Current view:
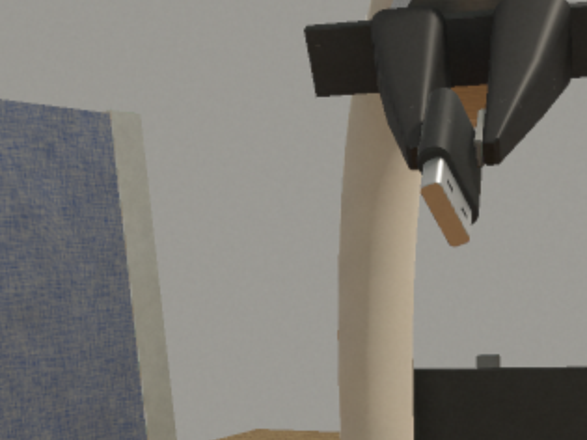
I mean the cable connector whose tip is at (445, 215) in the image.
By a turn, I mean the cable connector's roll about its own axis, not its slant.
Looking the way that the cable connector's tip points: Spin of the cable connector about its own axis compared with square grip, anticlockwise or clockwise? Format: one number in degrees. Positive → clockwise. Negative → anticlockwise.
19
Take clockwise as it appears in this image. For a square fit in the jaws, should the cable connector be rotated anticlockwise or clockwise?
Clockwise
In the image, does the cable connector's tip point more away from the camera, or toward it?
Toward
